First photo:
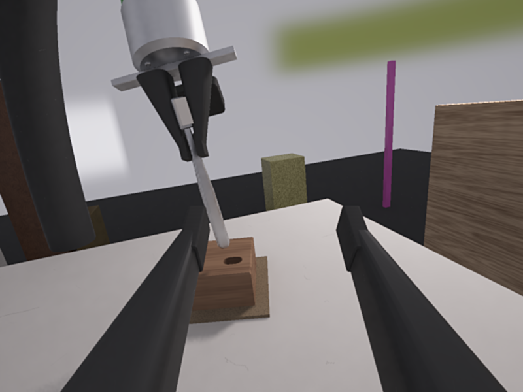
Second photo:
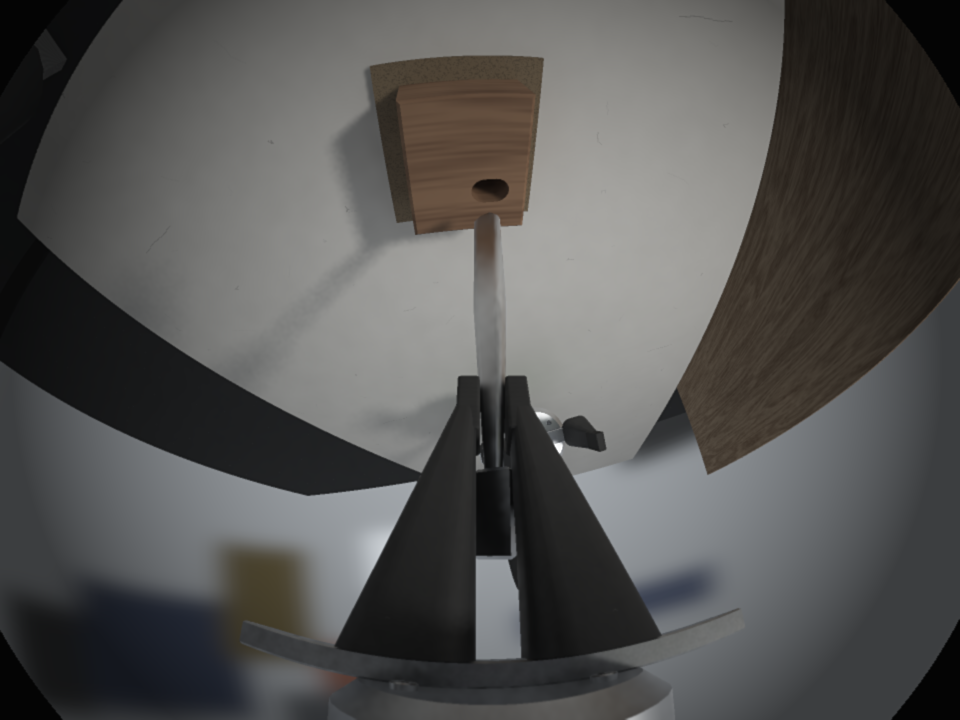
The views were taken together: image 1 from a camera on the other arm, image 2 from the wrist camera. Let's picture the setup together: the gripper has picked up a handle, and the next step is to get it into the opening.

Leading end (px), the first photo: (225, 247)
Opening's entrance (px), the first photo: (232, 260)
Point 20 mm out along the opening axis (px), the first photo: (230, 242)
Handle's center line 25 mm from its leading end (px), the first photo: (217, 224)
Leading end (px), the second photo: (486, 217)
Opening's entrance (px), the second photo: (490, 190)
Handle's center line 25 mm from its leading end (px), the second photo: (487, 249)
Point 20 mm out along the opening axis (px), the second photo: (497, 211)
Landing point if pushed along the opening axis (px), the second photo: (481, 198)
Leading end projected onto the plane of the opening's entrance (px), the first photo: (227, 263)
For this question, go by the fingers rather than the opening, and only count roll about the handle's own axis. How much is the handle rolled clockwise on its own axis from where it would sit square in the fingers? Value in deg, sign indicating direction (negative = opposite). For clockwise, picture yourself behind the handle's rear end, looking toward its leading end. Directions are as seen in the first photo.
-26
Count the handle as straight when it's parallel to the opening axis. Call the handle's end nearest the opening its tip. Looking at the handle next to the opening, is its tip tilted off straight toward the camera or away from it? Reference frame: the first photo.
Its tip is tilted off toward the camera.
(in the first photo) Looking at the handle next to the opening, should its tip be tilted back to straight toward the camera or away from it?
Its tip should be tilted back away from the camera.
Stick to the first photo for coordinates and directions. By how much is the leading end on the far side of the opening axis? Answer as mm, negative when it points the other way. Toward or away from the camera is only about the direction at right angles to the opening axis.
-3.6
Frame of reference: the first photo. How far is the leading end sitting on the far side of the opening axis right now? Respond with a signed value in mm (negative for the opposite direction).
-3.6
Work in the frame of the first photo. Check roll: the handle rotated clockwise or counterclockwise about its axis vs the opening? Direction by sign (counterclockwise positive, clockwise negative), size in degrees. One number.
26
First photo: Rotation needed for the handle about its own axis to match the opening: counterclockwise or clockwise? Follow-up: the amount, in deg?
26° clockwise
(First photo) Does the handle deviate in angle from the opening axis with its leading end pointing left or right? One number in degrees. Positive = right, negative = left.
8
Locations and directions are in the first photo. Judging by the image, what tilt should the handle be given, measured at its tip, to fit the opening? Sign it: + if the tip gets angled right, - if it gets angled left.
-8°
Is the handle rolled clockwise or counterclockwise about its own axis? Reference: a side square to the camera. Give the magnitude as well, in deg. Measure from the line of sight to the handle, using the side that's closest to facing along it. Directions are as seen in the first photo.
Unclear from this view: probably between 5° counterclockwise and 41° counterclockwise. A closer look or another angle would help.
